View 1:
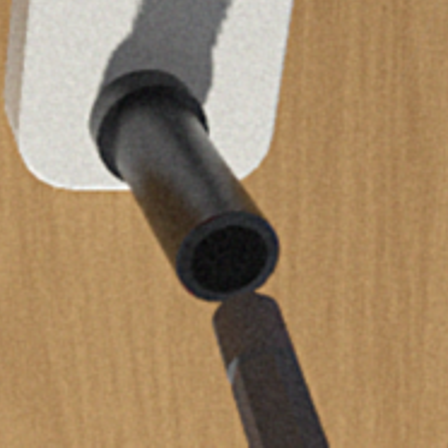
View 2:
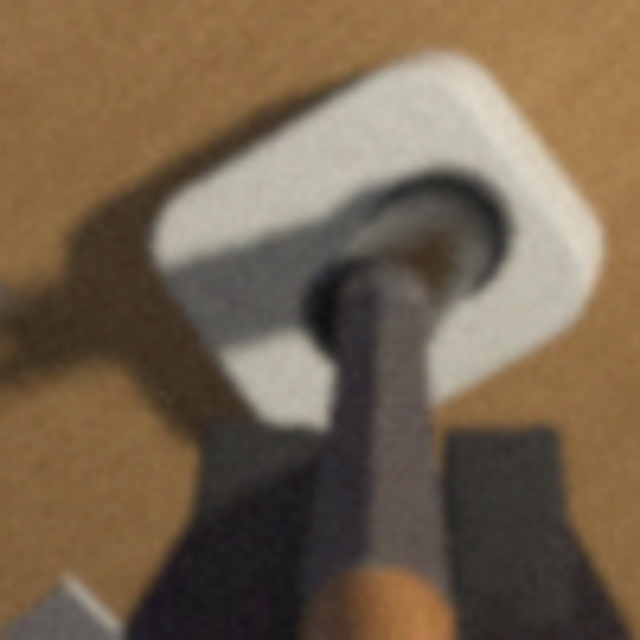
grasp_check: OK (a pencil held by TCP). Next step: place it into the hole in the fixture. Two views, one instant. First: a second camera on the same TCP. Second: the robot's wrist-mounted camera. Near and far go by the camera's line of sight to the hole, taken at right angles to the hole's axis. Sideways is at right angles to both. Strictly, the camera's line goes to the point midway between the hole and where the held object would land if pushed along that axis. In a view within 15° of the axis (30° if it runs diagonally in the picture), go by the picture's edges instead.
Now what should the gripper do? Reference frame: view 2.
Swing the pencil's rear end 13° to the left and 4° toward the bottom of the picture, pivoting on its leading end. Shift the pencil 0.37 cm to the left and 0.36 cm toward the bottom of the picture. Then push it straight in.
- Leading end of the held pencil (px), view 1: [244, 311]
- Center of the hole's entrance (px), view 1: [229, 259]
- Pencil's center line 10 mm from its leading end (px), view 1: [261, 364]
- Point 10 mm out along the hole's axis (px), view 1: [253, 297]
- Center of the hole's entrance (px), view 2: [364, 317]
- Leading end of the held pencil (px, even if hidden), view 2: [384, 303]
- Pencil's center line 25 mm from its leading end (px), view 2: [383, 355]
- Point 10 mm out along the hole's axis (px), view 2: [341, 342]
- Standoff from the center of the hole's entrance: 0.57 cm
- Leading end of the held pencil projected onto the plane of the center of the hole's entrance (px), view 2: [396, 290]
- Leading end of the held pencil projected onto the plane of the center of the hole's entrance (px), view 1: [231, 290]
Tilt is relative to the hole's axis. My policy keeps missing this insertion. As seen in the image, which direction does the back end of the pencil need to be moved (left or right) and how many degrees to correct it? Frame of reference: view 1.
Right, 11 degrees
